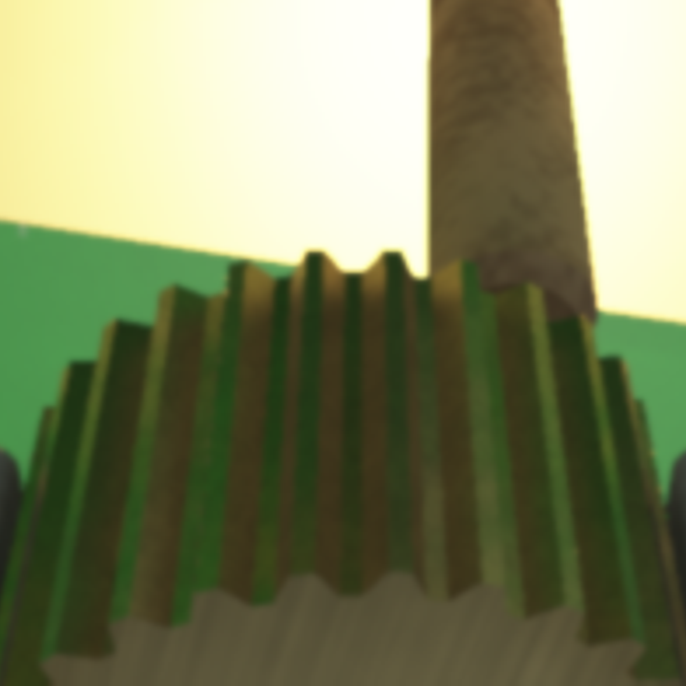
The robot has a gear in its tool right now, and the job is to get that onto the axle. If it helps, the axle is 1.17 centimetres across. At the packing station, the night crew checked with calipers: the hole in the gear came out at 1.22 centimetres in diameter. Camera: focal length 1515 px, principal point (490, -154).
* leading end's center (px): (346, 468)
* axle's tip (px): (512, 330)
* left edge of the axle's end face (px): (446, 331)
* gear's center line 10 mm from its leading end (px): (345, 616)
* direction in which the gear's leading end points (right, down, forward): [-0.07, -0.51, 0.86]
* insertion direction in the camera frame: [-0.03, -0.51, 0.86]
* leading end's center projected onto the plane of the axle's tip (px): (351, 380)
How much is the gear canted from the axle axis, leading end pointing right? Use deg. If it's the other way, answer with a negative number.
-2
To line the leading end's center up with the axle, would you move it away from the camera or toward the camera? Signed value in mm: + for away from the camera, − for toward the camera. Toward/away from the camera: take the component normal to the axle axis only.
-4.6
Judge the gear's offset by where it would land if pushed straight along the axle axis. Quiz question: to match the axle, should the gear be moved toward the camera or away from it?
Toward it
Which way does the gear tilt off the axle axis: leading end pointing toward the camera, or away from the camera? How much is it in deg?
0 degrees
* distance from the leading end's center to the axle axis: 11.7 mm
